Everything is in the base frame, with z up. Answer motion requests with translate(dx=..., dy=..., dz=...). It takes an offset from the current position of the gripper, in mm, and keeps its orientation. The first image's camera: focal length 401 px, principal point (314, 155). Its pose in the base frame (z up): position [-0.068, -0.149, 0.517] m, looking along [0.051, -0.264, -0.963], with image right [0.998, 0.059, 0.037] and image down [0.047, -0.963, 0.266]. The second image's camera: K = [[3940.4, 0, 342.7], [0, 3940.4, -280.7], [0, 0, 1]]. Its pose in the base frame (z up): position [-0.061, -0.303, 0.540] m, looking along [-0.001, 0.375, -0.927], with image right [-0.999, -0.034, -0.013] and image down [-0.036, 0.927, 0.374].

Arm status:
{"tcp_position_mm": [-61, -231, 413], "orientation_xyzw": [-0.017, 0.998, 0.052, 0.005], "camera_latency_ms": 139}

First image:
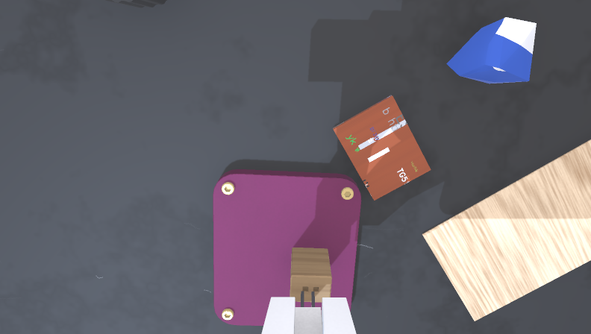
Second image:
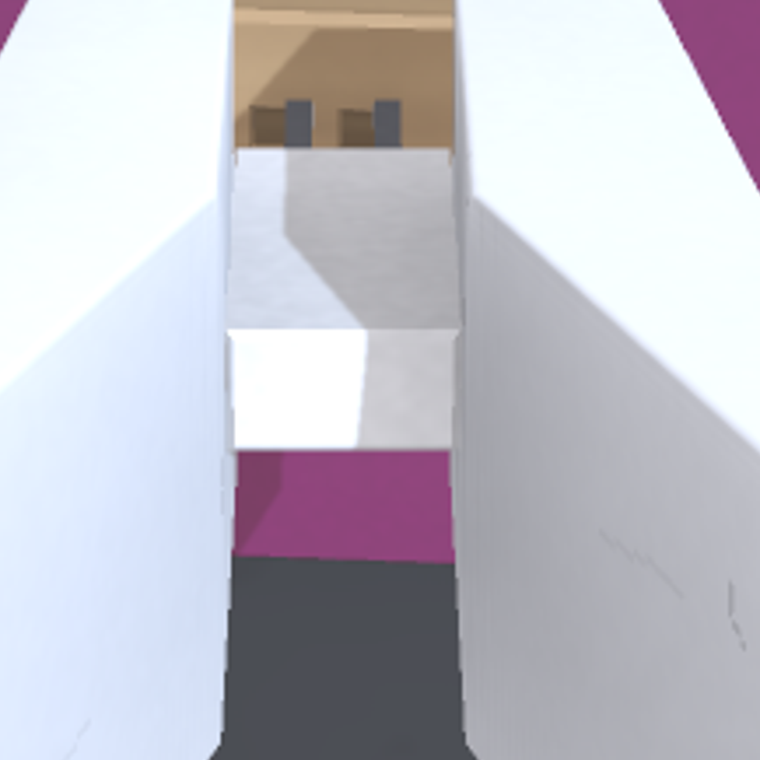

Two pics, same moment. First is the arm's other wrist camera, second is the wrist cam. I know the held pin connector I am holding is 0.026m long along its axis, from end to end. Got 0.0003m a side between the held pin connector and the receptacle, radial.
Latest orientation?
[-0.017, 0.998, 0.052, 0.005]

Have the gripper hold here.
translate(dx=0, dy=0, dz=0)
